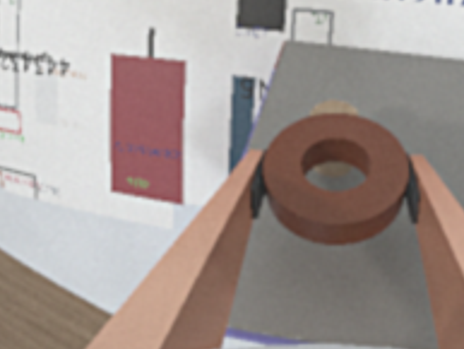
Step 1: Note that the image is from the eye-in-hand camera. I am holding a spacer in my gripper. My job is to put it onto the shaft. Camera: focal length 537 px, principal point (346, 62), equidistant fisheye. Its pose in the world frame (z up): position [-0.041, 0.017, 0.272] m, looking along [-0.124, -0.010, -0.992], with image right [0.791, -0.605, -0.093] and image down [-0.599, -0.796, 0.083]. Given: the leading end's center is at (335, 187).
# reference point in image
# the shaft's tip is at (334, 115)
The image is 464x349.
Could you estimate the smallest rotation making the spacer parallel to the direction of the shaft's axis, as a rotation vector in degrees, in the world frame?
[2, -1, 0]
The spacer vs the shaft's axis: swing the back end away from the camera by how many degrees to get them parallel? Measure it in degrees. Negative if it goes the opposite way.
-2
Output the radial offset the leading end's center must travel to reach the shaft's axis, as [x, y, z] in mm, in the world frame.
[9.7, 18.3, -27.9]
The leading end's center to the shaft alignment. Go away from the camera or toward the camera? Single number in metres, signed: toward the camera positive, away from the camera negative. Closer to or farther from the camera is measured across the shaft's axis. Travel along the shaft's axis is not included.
-0.0348
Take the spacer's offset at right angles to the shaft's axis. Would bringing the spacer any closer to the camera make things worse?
Yes
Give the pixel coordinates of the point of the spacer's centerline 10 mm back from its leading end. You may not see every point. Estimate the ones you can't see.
(336, 167)
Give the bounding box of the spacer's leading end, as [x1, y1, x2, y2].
[266, 137, 404, 246]
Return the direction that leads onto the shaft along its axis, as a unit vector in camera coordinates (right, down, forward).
[-0.03, 0.76, 0.65]
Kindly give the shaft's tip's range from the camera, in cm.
19.9 cm
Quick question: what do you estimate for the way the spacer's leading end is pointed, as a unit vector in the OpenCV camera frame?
[-0.03, 0.78, 0.62]
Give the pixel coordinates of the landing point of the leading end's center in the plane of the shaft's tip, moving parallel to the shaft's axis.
(335, 192)
